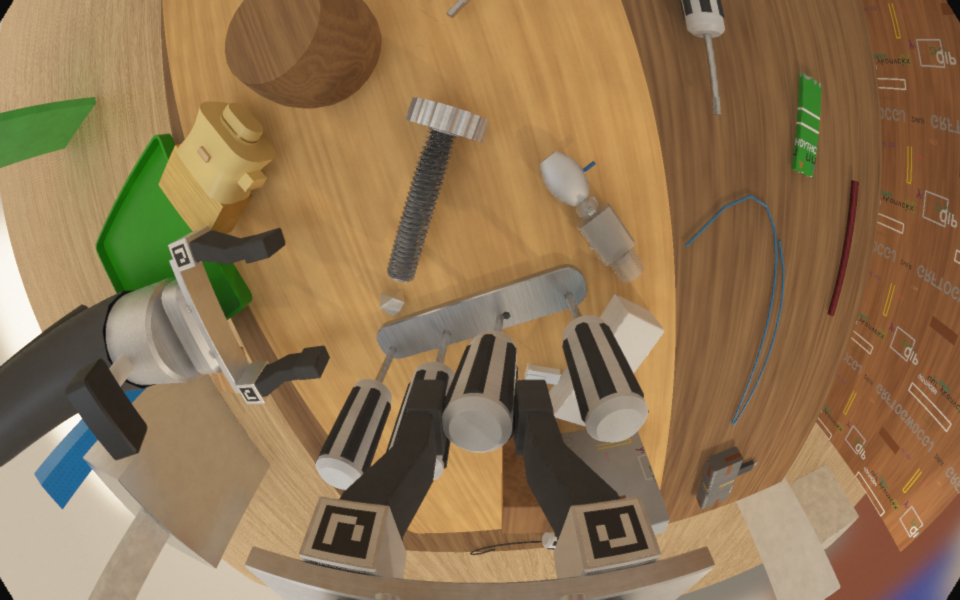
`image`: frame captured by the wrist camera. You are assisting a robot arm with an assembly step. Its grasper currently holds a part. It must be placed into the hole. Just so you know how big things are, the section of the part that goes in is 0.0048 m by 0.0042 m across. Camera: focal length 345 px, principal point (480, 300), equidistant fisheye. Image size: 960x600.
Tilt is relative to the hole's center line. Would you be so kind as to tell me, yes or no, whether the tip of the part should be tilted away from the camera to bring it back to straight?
No
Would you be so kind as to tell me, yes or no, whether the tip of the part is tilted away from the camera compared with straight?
Yes
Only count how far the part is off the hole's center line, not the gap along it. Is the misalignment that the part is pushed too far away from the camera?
Yes
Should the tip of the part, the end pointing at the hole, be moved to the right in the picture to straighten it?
No
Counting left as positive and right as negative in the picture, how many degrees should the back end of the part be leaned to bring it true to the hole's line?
-4°
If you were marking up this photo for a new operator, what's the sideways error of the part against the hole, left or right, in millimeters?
Left, 3.5 mm
